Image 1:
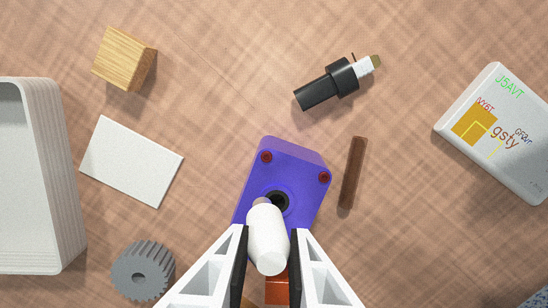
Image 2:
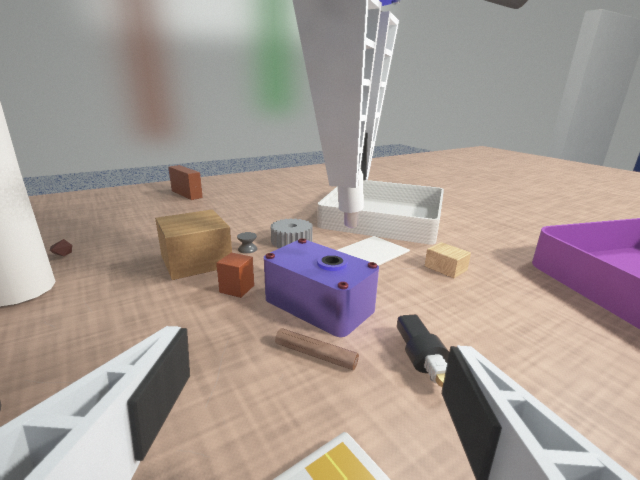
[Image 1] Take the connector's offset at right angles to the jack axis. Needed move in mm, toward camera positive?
-10.7 mm
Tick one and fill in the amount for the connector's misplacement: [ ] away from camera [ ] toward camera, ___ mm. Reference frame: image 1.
Toward camera, 10.7 mm
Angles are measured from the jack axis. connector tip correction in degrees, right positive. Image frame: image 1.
7
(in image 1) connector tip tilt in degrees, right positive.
-7
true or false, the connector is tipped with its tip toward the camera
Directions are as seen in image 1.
true
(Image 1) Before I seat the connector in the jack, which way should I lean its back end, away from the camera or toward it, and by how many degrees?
Toward the camera, by 3 degrees.
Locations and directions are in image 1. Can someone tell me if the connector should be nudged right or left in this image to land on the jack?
It should be nudged right.
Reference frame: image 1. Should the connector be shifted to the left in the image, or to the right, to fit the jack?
It should be shifted to the right.
